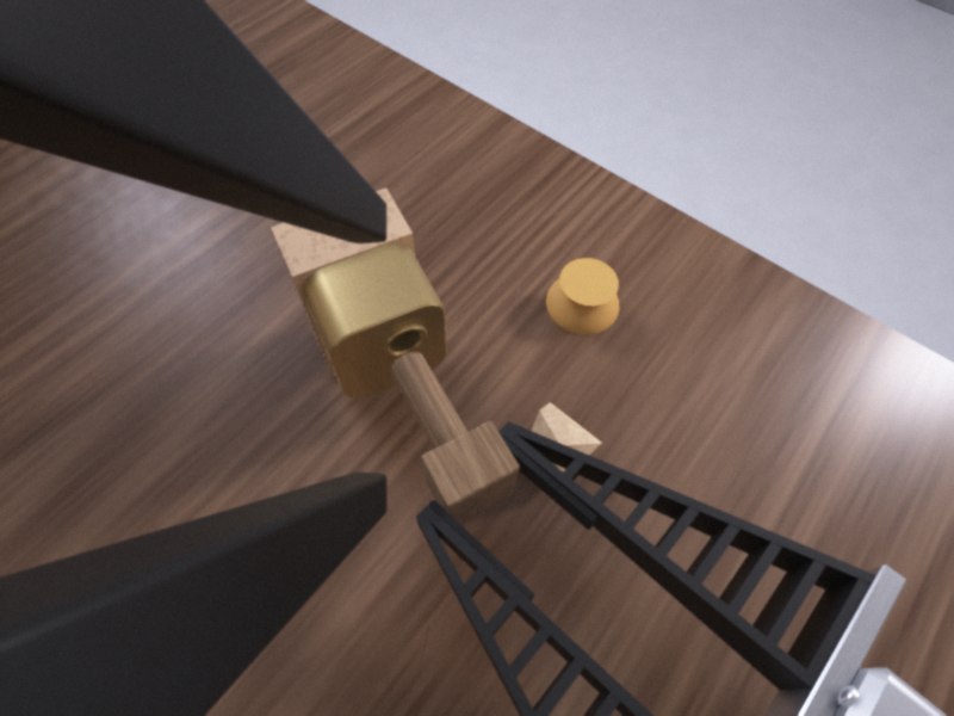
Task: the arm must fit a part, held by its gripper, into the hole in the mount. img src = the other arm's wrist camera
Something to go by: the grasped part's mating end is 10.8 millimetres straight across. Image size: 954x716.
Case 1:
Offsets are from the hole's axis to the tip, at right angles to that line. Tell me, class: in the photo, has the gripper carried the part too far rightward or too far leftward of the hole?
It has carried it too far leftward.
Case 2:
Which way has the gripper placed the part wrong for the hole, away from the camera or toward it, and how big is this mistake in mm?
Toward the camera, 6.6 mm.
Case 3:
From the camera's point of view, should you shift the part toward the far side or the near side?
The far side
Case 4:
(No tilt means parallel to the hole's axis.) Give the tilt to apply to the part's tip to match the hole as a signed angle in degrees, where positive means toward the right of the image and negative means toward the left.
+3°
